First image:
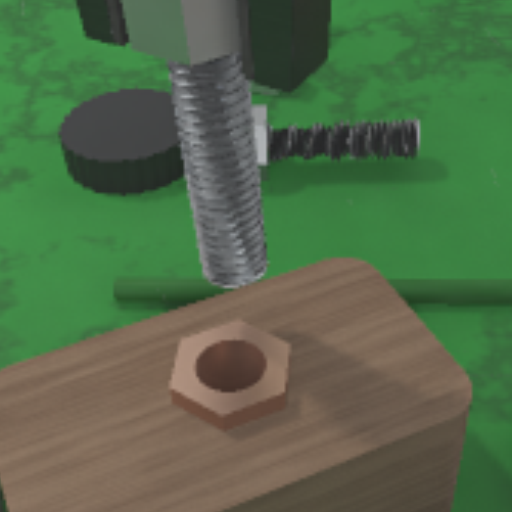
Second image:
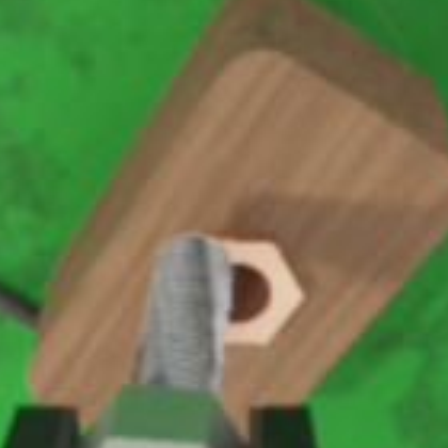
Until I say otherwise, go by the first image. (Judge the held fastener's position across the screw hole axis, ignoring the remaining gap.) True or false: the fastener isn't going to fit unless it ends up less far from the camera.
True

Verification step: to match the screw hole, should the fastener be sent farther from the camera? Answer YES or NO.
NO

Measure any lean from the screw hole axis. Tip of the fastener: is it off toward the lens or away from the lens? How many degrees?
Toward the lens, 2°

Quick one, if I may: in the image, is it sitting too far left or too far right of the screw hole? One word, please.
right

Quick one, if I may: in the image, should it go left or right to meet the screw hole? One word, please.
left

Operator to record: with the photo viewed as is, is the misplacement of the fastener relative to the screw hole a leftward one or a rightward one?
Rightward

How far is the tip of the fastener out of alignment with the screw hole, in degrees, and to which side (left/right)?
2 degrees, right

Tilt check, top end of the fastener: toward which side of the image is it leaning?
Left

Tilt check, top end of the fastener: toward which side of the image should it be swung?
Right
